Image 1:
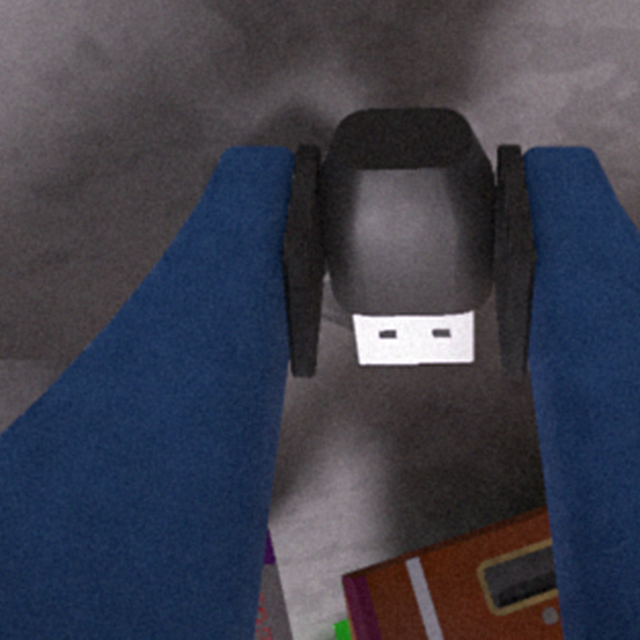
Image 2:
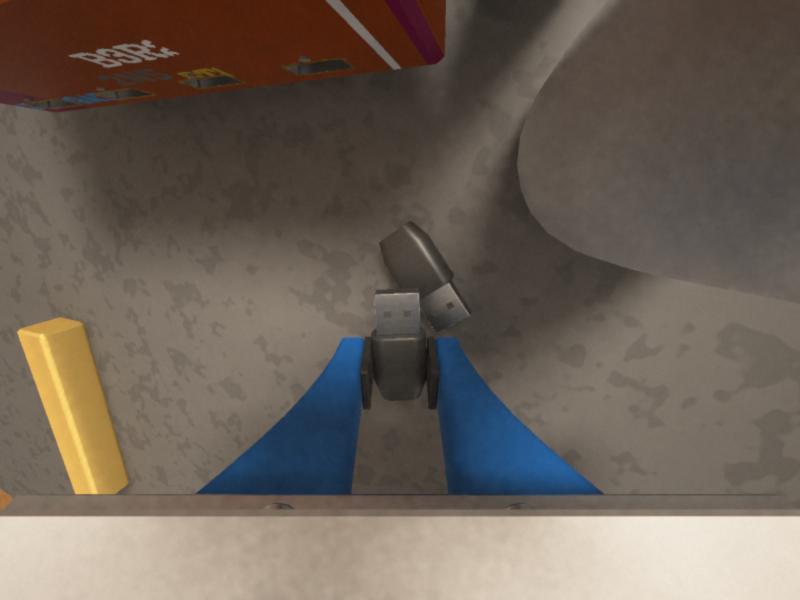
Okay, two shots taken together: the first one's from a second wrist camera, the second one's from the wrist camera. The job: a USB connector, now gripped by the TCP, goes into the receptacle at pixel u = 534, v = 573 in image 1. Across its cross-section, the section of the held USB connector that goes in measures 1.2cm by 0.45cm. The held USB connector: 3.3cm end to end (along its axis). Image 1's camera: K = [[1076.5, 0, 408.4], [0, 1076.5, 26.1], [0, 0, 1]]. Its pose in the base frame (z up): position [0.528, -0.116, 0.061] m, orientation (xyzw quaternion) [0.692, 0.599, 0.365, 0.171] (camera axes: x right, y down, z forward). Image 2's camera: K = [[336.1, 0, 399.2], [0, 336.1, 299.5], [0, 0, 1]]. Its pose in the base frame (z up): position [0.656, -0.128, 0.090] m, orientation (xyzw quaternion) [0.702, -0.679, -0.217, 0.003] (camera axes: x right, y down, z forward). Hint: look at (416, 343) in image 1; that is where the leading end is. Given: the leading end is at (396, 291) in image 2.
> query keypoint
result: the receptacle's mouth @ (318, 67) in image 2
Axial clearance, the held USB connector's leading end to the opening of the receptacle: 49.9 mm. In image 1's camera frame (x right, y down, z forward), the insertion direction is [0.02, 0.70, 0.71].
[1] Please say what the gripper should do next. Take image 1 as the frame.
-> Turn the USB connector 18° anticlockwise, as seen from its back end. Move the USB connector 15.7 mm to the right and 4.4 mm nearer to the camera. Then guide it straight in.
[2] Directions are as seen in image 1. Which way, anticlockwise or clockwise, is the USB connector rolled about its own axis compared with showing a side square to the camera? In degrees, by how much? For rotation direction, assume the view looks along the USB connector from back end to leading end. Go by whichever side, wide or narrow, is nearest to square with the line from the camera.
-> 3° clockwise
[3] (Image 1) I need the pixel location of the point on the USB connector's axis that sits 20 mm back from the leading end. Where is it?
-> (408, 228)
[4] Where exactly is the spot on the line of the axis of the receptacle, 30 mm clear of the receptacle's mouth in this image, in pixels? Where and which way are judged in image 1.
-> (551, 482)
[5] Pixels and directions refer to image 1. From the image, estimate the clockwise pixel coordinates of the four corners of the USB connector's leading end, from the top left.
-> (359, 325), (473, 323), (475, 362), (358, 364)
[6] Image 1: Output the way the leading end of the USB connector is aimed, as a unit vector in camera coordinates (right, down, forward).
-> [0.04, 0.73, 0.68]
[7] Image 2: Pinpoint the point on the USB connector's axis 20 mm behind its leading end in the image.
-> (399, 356)
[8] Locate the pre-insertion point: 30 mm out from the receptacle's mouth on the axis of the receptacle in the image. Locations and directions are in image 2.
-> (330, 217)
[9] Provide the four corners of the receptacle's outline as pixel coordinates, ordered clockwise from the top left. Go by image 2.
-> (284, 66), (340, 58), (352, 67), (298, 74)
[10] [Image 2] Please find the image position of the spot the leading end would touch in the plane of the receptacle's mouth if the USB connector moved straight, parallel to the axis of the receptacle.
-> (392, 76)
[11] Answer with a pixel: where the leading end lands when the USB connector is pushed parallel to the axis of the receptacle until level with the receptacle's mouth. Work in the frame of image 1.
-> (420, 524)
